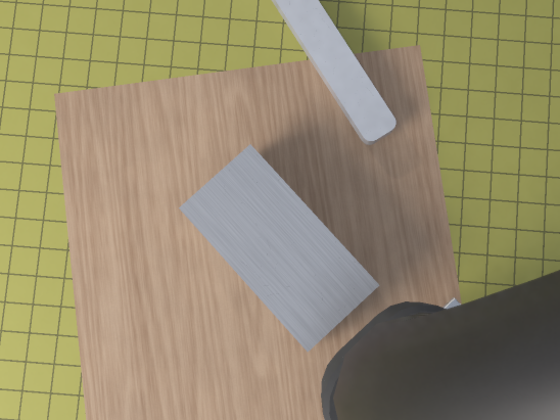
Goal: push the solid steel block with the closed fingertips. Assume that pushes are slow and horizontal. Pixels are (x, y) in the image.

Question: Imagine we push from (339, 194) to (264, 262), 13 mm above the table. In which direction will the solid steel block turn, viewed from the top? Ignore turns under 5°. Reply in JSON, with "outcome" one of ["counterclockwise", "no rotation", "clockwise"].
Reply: {"outcome": "no rotation"}
